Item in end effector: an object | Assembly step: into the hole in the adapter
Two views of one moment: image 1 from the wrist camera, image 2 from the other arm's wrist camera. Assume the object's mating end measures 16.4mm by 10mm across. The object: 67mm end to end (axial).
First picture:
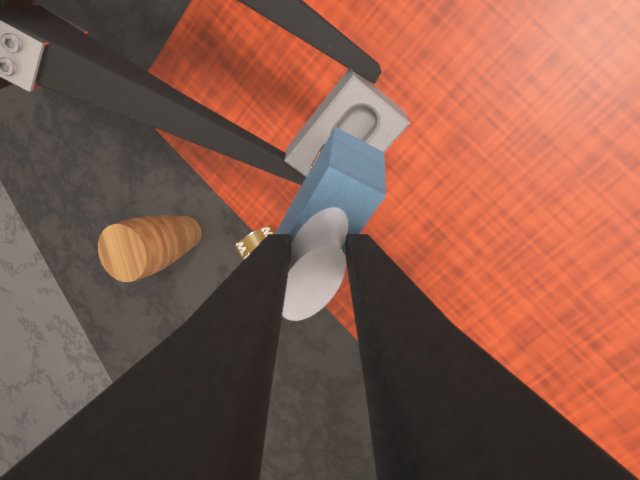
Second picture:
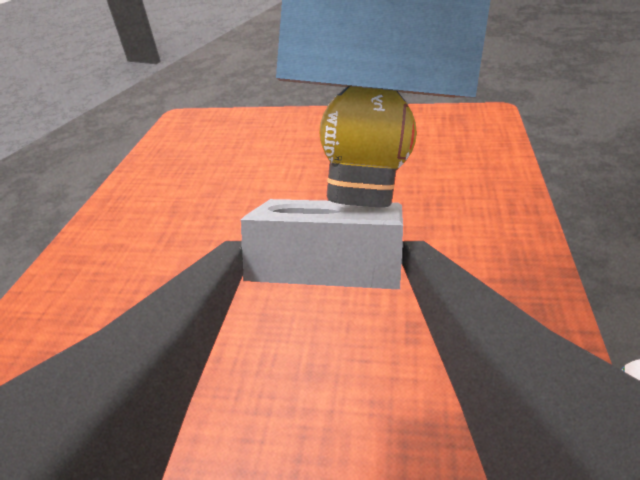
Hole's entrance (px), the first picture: (354, 130)
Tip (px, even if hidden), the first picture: (329, 161)
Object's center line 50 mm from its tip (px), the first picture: (317, 243)
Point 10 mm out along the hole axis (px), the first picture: (356, 140)
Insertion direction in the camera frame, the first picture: [0.01, -0.51, 0.86]
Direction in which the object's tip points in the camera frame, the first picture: [0.08, -0.56, 0.82]
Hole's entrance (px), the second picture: (306, 208)
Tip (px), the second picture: (358, 202)
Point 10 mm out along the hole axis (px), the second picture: (305, 168)
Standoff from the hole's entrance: 2.1 mm
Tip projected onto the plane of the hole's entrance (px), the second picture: (358, 210)
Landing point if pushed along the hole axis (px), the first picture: (329, 158)
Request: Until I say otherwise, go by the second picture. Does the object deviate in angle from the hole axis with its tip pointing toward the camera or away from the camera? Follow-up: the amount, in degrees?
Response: Away, 1°
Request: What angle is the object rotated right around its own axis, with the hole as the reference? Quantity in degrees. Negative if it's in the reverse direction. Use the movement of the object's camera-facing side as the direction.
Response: +11
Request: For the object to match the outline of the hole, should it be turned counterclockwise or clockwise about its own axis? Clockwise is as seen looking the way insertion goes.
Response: Clockwise
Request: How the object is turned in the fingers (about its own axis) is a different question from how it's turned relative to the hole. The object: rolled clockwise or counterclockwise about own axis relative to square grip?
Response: Clockwise
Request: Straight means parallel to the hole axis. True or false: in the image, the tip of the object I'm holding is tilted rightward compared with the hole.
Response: False
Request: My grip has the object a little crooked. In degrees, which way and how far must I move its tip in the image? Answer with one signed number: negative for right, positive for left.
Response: -5°
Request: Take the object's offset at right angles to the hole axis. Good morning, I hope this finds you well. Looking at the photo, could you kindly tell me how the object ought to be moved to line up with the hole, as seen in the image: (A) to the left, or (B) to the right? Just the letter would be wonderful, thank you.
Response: A
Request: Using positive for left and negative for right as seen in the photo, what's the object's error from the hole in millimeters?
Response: -13.2 mm
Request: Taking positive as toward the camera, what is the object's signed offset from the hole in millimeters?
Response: +2.0 mm
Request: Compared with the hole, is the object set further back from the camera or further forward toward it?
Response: Further forward
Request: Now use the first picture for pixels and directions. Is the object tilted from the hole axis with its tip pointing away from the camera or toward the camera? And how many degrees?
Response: Toward, 3°
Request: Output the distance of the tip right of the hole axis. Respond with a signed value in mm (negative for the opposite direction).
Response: -9.4
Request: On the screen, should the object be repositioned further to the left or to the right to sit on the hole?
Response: It should be repositioned further to the right.
